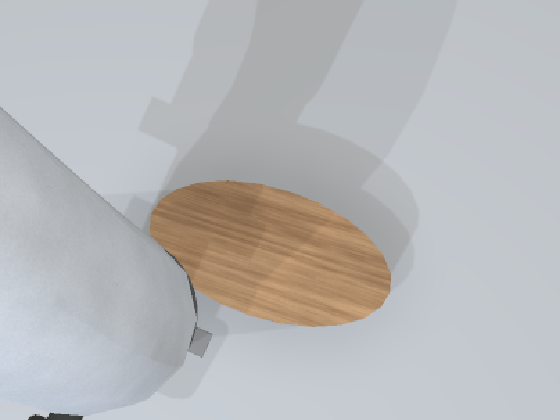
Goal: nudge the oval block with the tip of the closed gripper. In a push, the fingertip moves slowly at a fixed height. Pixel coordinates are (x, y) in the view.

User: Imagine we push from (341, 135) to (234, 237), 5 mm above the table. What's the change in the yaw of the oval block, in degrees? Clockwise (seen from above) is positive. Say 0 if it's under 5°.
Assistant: -32
